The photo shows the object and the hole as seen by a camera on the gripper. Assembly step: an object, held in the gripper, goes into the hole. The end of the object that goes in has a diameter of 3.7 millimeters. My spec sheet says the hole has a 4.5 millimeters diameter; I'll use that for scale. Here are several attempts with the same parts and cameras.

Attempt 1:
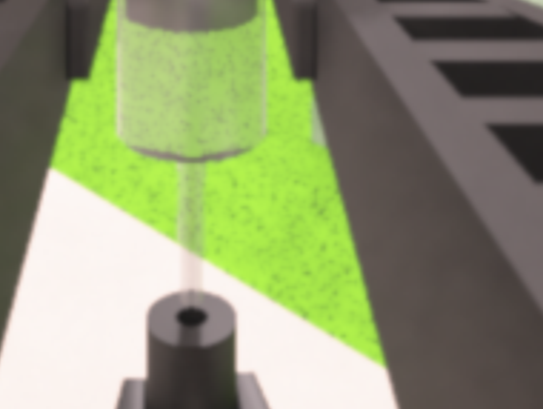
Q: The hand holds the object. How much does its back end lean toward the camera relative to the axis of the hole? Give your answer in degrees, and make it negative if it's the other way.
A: 0.0
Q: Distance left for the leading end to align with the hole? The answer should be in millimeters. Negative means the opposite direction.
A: 0.0
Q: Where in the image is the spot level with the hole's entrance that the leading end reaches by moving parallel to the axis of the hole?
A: (191, 316)

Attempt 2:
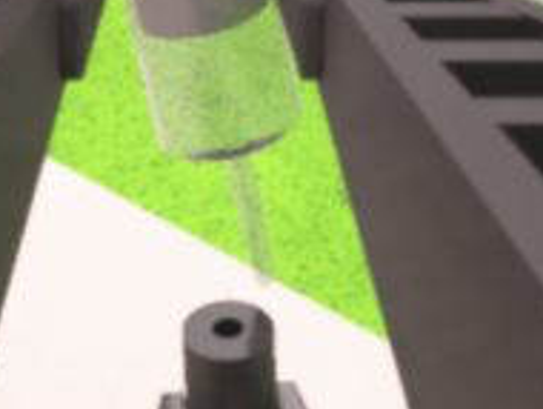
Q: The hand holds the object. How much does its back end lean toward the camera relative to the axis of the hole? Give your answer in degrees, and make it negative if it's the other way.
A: 3.5
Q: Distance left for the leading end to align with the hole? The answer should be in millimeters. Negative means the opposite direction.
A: 5.4
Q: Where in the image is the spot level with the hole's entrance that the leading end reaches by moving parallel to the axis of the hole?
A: (267, 298)

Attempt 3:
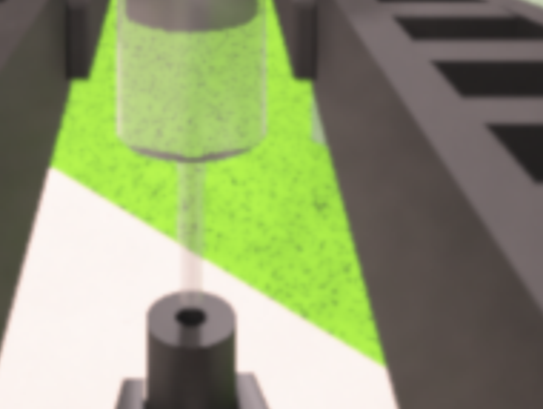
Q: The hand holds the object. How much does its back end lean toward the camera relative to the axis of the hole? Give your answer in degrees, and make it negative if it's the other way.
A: -0.1
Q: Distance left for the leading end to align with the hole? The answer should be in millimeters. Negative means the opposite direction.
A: 0.1
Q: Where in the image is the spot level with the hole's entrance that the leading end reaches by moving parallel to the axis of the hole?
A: (191, 316)

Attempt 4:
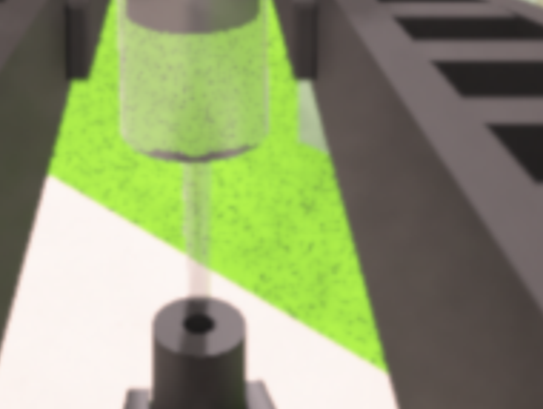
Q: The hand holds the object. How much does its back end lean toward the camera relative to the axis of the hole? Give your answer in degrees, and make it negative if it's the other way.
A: 1.4
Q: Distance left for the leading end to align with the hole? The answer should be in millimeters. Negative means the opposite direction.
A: -0.1
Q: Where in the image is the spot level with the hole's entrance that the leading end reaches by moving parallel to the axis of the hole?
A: (198, 296)

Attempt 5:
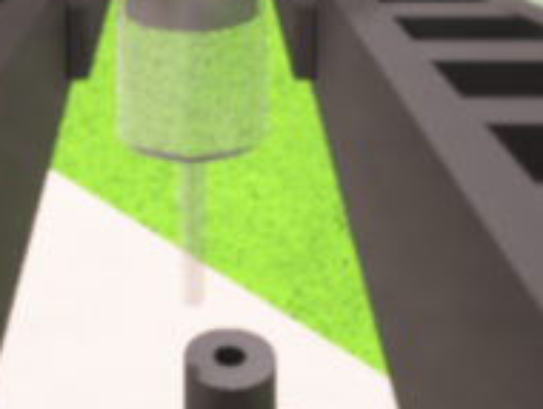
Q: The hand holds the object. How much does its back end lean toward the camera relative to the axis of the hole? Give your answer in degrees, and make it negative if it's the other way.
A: 0.1
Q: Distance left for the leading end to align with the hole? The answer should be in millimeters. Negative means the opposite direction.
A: -4.9
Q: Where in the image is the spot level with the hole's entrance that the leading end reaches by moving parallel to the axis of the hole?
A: (192, 341)

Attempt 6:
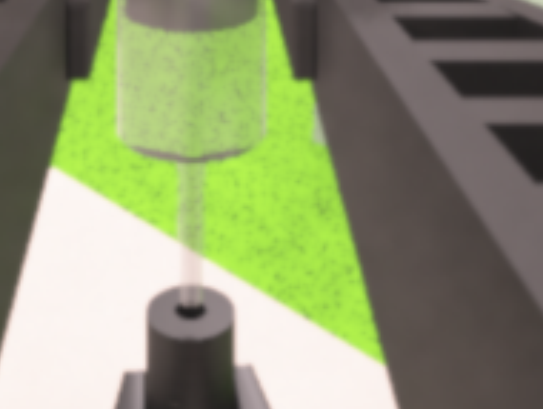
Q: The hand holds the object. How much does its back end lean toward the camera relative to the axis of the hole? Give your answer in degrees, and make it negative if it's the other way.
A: 0.0
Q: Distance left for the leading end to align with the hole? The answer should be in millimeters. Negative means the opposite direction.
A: 0.1
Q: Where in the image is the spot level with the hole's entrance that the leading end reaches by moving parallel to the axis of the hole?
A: (191, 325)

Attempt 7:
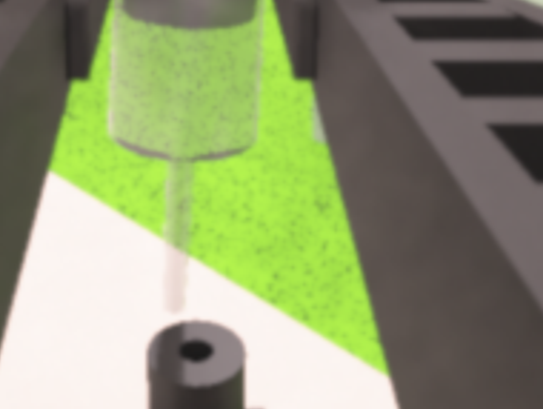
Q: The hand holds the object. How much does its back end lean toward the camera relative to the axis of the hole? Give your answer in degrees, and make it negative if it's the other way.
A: -2.7
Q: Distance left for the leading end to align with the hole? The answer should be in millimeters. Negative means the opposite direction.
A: -2.9
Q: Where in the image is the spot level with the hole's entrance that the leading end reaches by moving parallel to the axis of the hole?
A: (173, 309)
